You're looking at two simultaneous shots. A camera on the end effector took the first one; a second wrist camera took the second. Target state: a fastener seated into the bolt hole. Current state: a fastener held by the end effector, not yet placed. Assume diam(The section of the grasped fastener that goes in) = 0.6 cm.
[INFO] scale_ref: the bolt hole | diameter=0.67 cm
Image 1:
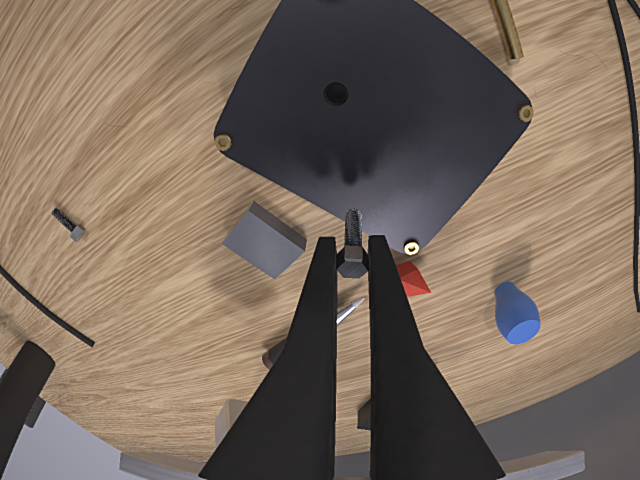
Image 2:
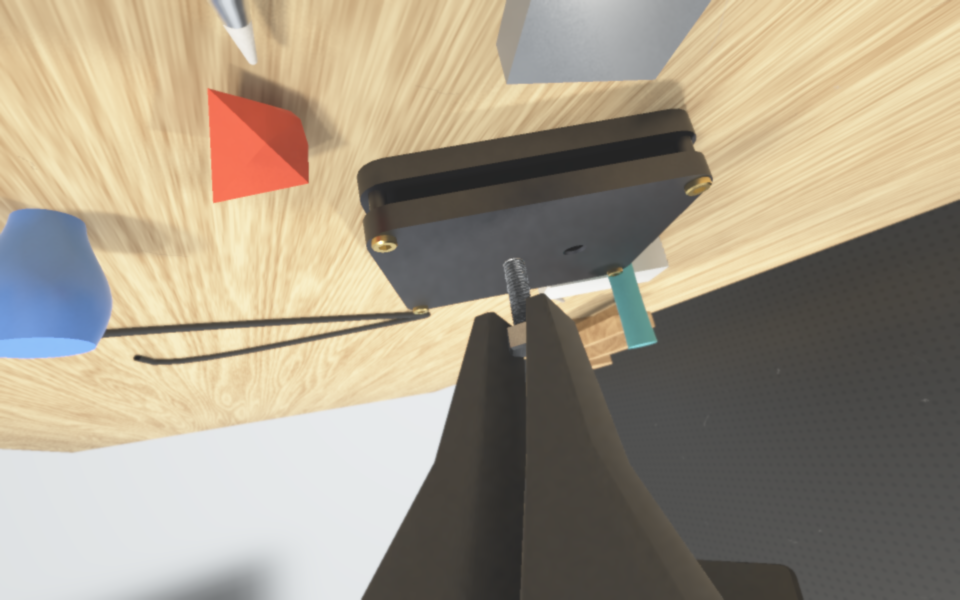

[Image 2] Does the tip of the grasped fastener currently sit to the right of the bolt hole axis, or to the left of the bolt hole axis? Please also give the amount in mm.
Left, 18.8 mm

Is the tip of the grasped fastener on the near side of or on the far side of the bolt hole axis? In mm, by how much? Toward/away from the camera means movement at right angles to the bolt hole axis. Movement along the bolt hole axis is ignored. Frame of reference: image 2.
Near side, 36.8 mm

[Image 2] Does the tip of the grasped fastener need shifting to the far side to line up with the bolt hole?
Yes

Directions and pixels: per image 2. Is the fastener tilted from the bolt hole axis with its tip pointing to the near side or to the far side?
Far side

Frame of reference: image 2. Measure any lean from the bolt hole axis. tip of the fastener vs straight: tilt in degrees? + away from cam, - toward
+11°

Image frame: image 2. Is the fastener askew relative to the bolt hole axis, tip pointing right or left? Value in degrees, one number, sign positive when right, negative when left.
+2

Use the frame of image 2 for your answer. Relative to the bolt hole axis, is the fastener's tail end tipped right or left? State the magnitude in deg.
Left, 2°
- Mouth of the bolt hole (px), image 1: (335, 94)
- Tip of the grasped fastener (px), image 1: (353, 214)
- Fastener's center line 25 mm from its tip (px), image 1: (352, 269)
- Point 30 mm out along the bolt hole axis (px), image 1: (333, 113)
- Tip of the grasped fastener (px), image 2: (513, 262)
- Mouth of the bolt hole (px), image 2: (574, 250)
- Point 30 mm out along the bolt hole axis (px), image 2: (597, 331)
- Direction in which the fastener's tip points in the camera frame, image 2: [-0.11, -0.89, 0.43]
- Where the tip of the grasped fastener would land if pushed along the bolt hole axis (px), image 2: (505, 225)
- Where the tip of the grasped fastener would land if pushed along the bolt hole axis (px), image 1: (353, 199)
